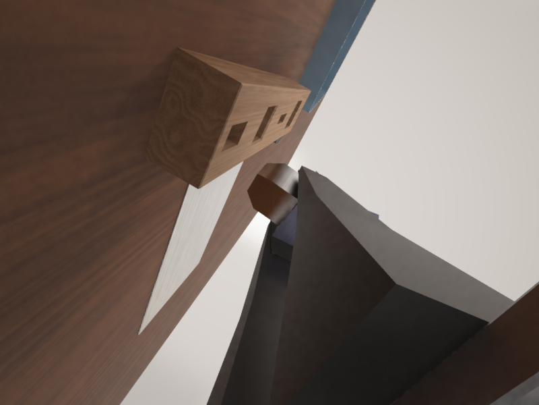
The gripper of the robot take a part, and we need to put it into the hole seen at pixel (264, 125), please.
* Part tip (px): (256, 176)
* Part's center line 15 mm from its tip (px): (282, 195)
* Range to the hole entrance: 16.4 cm
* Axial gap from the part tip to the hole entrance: 12.7 mm
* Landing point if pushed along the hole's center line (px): (233, 163)
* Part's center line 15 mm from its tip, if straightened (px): (284, 192)

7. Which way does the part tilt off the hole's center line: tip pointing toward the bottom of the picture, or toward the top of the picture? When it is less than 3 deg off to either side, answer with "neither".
Up

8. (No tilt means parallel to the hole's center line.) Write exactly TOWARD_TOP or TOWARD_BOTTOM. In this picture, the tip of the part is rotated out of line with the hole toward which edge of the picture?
TOWARD_TOP

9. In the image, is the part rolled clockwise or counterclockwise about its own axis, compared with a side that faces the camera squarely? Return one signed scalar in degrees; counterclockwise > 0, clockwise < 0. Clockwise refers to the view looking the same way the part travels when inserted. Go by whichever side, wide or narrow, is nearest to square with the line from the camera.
35.5

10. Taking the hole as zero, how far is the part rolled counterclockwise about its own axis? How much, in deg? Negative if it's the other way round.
13.9

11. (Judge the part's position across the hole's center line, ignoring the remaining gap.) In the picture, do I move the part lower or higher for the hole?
Move it higher in the picture.

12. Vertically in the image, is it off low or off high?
Low

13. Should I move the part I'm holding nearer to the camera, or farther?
I should move it farther.

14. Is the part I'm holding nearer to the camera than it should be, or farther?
It's nearer than it should be.

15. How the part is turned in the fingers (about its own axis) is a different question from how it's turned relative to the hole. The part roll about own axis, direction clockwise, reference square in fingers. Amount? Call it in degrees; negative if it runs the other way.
-13.9
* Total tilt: 5.8 deg
